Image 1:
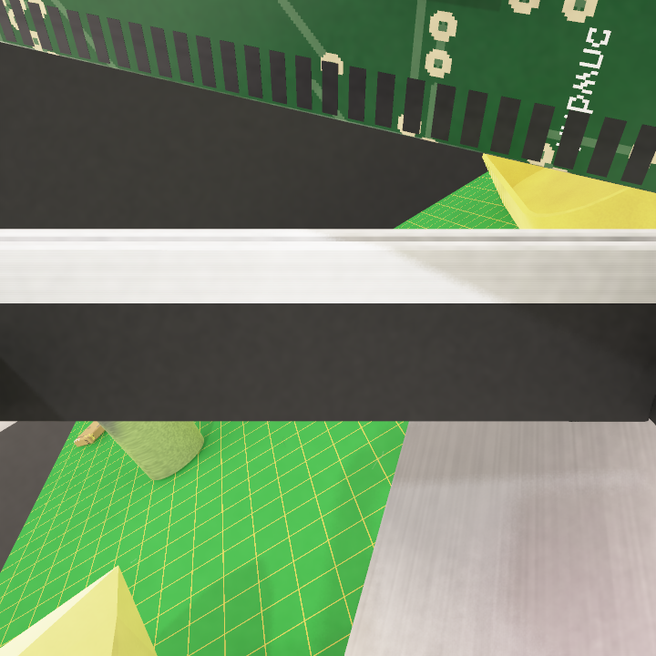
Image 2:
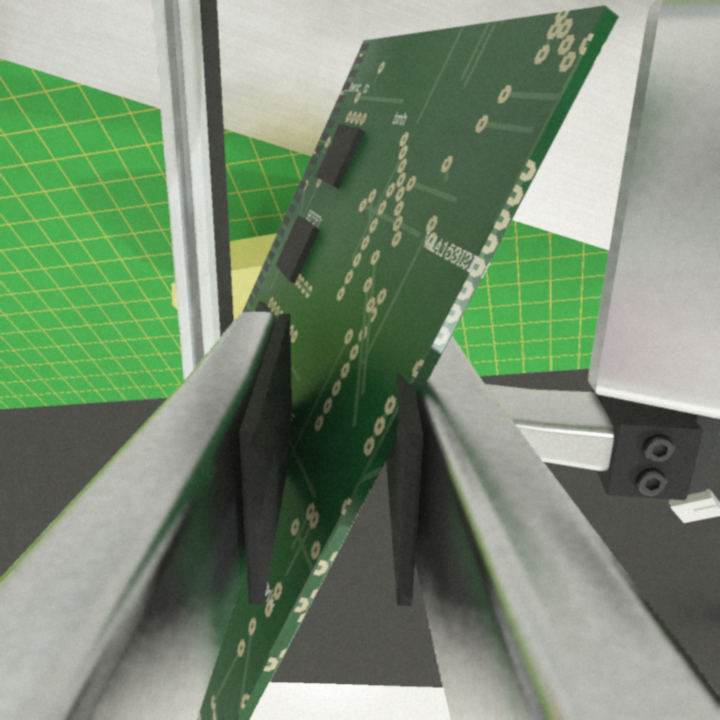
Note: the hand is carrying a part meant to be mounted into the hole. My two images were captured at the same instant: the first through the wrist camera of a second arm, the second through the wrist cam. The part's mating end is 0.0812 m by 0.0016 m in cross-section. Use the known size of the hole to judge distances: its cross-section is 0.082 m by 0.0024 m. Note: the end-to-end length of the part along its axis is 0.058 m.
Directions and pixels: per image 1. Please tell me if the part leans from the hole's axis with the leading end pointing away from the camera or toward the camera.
away
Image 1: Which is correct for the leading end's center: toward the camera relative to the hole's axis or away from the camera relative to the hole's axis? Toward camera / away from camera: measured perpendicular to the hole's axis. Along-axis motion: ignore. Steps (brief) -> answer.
Image 1: leading end at (137, 69), hole at (315, 236)
Image 2: leading end at (259, 283), hole at (184, 180)
Let g be the gap along the axis, d the offset away from image 1's camera, and s the offset to the right in image 1
s ≈ -15.7 mm
In image 1 it looks 13.3 mm out along the axis: 0.95 g + 0.32 d + 0.04 s = 13.3
In image 2 it looks -1.5 mm out along the axis: 0.27 g + 0.9 d - 0.35 s = -1.5
Solving: g = 19.2 mm, d = -13.5 mm
=> toward
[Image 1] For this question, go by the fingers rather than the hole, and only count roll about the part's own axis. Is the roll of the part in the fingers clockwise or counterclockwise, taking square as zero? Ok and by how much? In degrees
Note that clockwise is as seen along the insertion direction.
clockwise, 26 deg
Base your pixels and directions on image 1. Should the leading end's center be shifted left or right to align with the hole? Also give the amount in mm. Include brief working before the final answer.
Leading end at (137, 69), hole at (315, 236)
Gap along the axis ≈ 19.3 mm
Pushed straight in, it lands at (166, 291)
Its miss has a component of 150.4 px left
Scale that way ≈ 9.56 px/mm
Offset = 150.4 / 9.56 = 15.7 mm
=> right, 15.7 mm
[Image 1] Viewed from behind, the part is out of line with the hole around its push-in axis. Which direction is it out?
Clockwise
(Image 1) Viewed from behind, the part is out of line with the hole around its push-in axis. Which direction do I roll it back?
Counterclockwise
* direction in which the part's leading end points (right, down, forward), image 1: [0.00, 0.70, 0.71]
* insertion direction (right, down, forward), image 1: [0.00, 0.89, 0.46]
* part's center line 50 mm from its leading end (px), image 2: (352, 419)
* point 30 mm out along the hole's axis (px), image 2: (134, 209)
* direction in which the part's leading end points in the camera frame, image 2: [-0.31, -0.37, 0.88]
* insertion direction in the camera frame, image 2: [0.00, -0.38, 0.92]
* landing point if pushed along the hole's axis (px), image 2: (272, 255)
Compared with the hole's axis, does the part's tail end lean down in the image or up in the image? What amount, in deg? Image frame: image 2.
0 deg
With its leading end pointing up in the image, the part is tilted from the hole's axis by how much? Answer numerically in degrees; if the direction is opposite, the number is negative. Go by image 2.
0
